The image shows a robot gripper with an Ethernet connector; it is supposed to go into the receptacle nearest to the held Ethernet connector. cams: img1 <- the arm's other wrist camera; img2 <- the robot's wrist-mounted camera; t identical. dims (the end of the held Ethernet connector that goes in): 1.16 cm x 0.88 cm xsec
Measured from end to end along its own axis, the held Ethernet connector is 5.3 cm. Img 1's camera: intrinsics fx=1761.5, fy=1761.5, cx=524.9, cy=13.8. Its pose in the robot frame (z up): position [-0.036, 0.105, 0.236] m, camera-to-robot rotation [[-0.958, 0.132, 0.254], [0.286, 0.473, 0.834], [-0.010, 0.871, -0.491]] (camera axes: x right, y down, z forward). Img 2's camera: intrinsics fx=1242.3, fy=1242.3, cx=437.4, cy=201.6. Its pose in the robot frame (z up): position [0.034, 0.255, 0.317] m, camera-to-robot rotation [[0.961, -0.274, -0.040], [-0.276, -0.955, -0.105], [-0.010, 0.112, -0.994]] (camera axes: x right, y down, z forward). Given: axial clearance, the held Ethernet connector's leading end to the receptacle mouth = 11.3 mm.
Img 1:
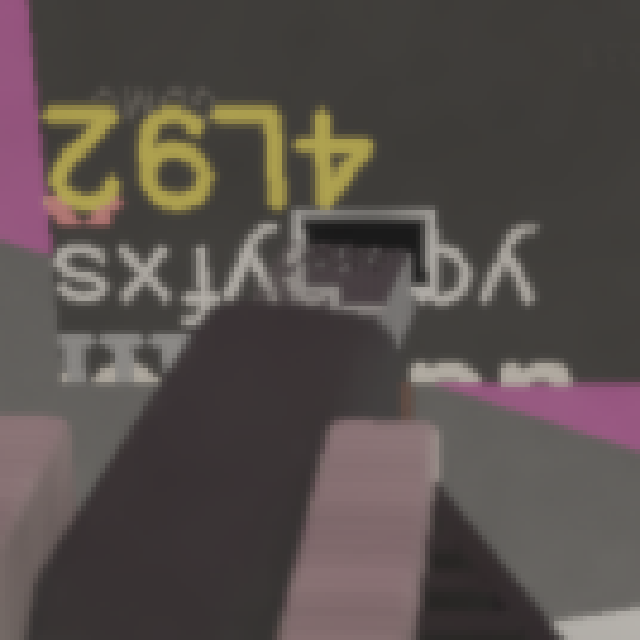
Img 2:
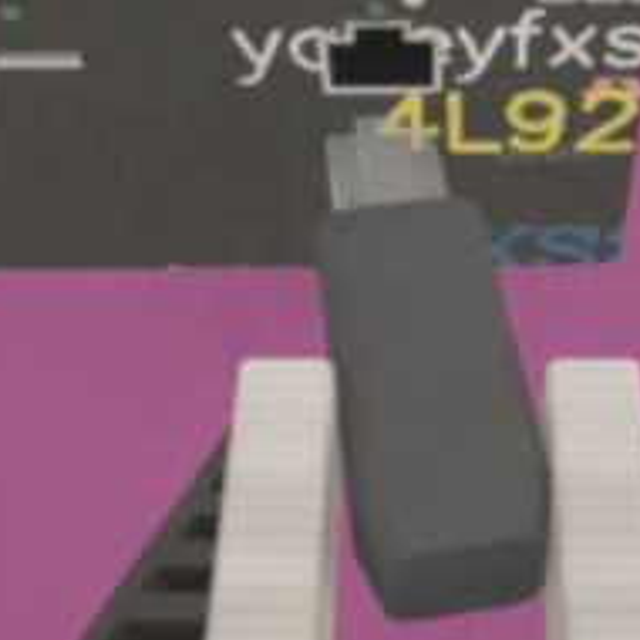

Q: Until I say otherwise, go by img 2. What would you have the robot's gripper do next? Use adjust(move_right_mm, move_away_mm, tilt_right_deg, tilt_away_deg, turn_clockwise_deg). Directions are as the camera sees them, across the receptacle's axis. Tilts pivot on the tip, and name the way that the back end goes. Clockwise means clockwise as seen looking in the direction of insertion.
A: adjust(-0.3, -2.8, -9, 7, -1)
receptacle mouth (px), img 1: [365, 252]
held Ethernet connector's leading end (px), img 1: [350, 276]
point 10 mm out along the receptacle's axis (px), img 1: [354, 297]
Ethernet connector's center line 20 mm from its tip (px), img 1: [284, 405]
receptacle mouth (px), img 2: [381, 64]
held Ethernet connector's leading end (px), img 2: [379, 152]
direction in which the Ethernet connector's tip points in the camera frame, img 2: [-0.16, -0.68, 0.72]
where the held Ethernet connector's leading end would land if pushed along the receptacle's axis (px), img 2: [382, 81]
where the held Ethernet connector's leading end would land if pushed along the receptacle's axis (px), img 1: [364, 225]
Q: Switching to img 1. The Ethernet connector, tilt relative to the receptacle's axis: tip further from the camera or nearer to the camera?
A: nearer
